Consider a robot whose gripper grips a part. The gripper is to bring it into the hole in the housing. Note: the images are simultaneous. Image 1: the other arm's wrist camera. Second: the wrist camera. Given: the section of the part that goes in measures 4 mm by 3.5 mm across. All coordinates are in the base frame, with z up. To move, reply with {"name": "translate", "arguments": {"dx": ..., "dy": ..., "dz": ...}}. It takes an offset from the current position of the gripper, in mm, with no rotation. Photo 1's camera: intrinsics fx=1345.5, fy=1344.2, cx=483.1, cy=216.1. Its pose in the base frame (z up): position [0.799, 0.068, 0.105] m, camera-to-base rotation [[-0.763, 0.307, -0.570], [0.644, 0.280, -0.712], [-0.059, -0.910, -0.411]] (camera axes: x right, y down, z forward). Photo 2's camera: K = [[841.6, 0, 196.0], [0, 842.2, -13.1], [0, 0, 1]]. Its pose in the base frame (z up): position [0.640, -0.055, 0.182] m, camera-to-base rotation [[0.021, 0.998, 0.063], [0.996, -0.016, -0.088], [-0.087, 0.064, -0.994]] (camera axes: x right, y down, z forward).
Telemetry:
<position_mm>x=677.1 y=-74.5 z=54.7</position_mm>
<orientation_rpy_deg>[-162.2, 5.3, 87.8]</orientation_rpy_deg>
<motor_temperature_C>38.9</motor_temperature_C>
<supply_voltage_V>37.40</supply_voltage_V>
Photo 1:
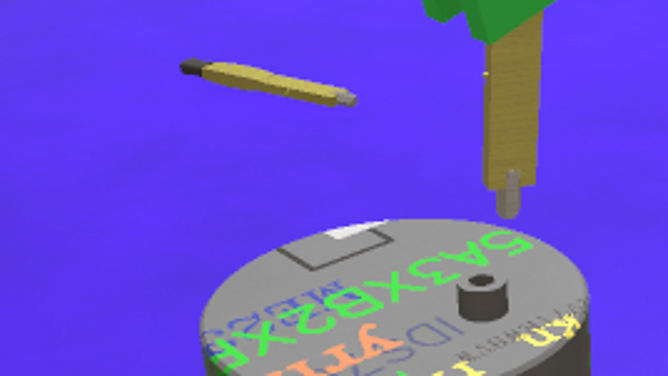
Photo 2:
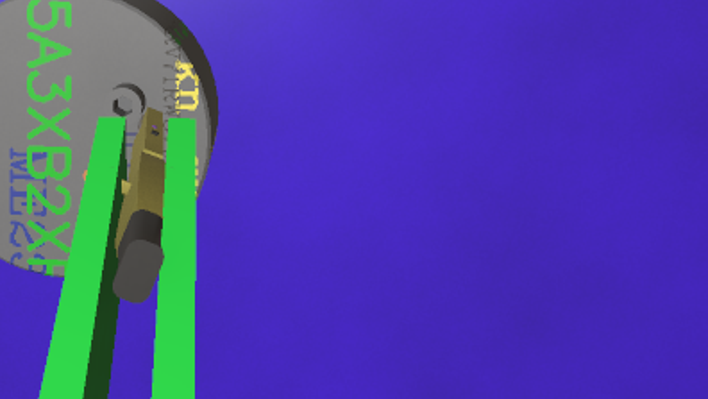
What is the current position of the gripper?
x=677.1 y=-74.5 z=54.7
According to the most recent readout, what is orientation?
[-162.2, 5.3, 87.8]
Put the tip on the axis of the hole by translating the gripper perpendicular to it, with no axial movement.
{"name": "translate", "arguments": {"dx": 0.0, "dy": -7.7, "dz": 0.0}}
